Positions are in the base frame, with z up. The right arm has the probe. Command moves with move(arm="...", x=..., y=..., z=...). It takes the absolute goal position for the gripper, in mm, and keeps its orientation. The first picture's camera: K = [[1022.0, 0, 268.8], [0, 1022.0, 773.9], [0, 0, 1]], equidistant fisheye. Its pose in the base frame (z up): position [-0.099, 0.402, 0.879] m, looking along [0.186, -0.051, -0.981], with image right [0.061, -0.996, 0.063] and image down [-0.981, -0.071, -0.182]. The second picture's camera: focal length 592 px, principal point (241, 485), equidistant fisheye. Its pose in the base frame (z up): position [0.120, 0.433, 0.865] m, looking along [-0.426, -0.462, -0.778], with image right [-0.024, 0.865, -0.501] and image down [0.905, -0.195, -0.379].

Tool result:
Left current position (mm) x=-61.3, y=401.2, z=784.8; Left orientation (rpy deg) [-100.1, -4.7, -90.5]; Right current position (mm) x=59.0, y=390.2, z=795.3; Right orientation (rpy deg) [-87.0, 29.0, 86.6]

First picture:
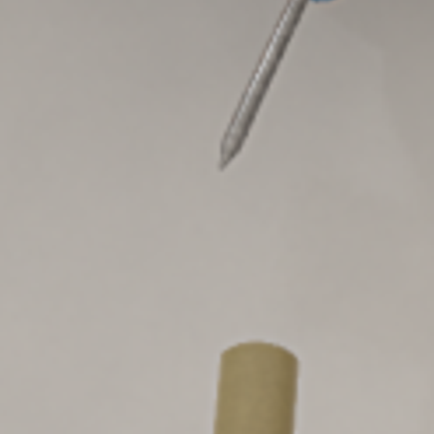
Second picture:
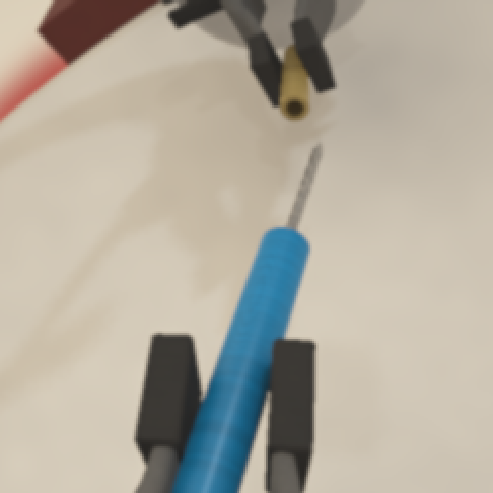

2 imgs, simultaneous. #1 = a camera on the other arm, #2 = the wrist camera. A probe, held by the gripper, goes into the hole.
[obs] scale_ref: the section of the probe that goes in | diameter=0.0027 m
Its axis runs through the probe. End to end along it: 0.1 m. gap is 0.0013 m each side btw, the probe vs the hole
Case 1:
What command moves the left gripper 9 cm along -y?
move(arm="left", x=-61.3, y=311.2, z=784.8)
